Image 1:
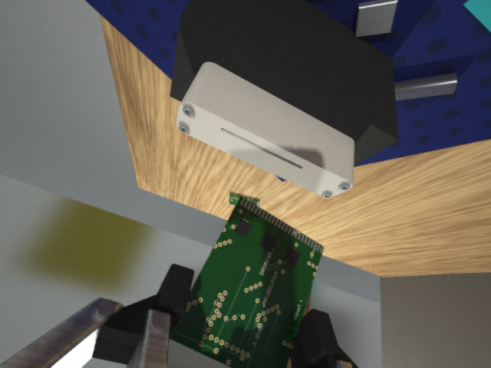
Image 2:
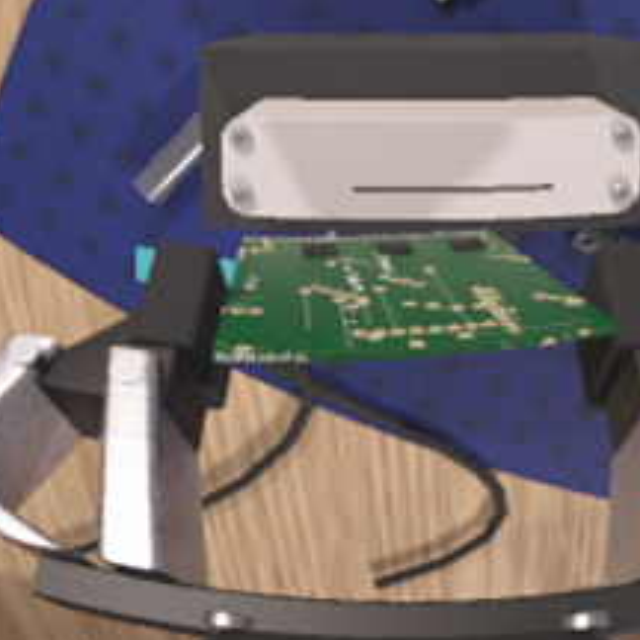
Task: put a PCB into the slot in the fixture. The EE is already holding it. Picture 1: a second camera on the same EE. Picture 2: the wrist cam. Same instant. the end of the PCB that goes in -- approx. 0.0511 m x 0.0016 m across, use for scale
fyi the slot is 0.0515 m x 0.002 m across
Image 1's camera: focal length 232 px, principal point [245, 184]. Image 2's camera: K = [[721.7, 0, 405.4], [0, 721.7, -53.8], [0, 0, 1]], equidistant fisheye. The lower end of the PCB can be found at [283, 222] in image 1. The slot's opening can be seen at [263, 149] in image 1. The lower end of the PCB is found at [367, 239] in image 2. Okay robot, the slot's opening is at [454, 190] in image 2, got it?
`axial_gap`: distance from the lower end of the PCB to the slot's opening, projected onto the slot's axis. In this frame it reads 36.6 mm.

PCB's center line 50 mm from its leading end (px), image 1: [239, 327]
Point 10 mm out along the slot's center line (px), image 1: [259, 163]
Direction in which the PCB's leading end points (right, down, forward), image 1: [0.43, -0.81, 0.41]
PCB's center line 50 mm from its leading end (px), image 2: [407, 318]
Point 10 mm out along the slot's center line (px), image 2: [457, 201]
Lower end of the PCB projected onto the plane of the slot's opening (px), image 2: [375, 192]
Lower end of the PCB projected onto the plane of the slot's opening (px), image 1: [294, 163]

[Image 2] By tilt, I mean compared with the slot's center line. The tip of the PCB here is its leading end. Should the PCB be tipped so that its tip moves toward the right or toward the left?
Its tip should move toward the right.

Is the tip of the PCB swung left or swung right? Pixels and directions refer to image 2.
It's swung left.

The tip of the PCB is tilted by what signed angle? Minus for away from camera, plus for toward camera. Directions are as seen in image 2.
-6°

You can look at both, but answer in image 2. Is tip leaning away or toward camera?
away

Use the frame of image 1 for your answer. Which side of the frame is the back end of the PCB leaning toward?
Left

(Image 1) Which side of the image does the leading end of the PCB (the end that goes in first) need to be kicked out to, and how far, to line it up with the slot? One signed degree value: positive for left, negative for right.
11°

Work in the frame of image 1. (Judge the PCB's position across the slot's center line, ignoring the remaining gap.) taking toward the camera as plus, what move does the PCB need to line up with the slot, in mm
+7.1 mm

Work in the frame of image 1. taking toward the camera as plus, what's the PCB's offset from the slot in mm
-7.1 mm
